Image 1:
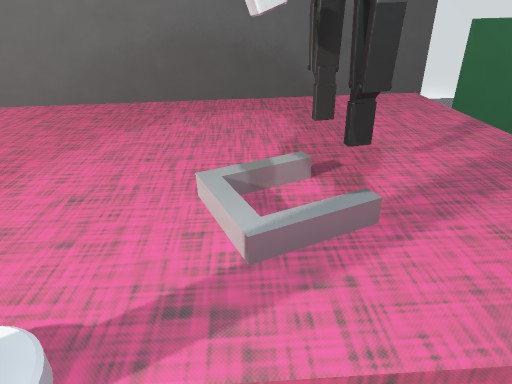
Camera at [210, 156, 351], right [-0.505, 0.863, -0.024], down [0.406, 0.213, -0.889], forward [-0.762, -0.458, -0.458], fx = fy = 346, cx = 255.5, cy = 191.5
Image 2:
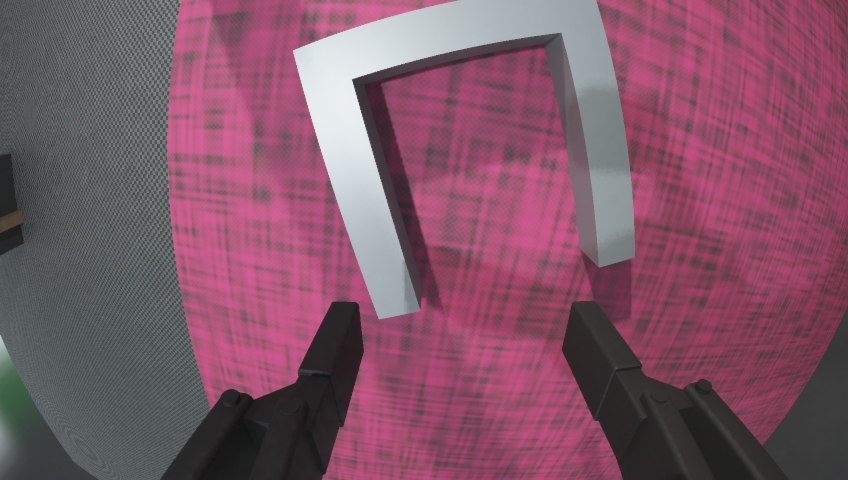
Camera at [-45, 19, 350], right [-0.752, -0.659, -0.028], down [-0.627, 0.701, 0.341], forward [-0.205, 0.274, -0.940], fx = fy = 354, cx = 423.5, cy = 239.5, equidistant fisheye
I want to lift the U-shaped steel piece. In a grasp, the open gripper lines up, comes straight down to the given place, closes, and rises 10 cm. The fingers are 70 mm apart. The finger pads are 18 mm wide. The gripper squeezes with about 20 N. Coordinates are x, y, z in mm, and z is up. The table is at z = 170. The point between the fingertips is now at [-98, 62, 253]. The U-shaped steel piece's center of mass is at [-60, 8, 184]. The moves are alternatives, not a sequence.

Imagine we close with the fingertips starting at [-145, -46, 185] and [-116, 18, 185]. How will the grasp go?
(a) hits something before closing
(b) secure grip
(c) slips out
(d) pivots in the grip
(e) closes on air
d

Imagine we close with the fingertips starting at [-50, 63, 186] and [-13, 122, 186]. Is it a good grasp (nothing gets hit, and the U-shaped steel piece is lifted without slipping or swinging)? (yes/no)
no

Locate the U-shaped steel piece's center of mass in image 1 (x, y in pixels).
[268, 199]

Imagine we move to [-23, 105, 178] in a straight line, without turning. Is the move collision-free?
No.
